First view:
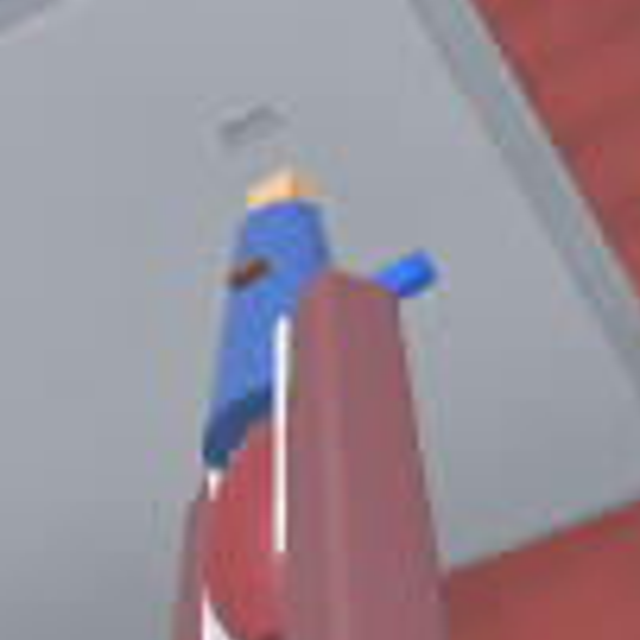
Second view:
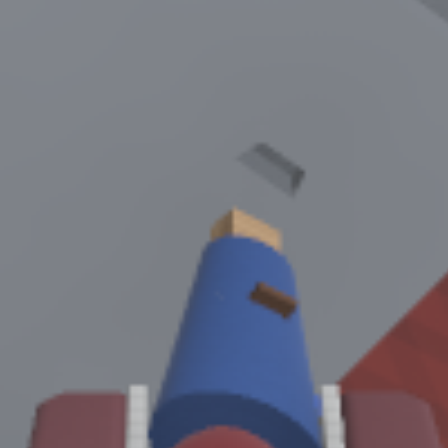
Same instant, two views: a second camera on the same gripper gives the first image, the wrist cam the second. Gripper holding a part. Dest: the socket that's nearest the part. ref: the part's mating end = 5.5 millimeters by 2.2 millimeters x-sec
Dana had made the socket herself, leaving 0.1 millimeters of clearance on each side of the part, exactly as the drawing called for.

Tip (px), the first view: (277, 185)
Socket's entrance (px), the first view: (252, 128)
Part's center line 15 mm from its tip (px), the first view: (280, 308)
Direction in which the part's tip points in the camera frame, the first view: [-0.02, -0.64, 0.77]
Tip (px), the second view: (250, 229)
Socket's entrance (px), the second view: (274, 167)
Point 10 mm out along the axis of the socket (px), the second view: (278, 233)
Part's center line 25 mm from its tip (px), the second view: (239, 428)
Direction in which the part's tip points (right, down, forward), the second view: [0.05, -0.55, 0.83]
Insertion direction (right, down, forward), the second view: [-0.01, -0.52, 0.85]
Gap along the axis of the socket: 4 mm
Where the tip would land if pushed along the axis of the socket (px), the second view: (248, 201)
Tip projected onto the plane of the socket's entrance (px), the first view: (276, 157)
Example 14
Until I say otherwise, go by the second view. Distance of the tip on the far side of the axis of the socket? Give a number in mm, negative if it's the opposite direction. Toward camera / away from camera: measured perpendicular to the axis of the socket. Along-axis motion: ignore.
3
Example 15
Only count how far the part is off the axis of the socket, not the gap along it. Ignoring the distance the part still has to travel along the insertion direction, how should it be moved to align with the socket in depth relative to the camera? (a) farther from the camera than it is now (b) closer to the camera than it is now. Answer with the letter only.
b
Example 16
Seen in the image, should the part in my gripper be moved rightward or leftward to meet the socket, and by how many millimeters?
Rightward, 2 mm
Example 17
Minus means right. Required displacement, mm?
-2 mm
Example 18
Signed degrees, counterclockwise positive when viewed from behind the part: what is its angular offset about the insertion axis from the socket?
+8
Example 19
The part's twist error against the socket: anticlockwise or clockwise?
The twist error is anticlockwise.
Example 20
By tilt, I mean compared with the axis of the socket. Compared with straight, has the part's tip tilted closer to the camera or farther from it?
Closer to the camera.
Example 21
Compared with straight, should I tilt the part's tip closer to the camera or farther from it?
Farther from the camera.
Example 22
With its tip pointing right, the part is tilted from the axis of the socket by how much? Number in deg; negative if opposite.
3
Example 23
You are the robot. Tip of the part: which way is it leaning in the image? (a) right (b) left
a
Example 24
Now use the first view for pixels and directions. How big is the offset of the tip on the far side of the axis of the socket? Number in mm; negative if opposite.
3
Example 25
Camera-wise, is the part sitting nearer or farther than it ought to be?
farther
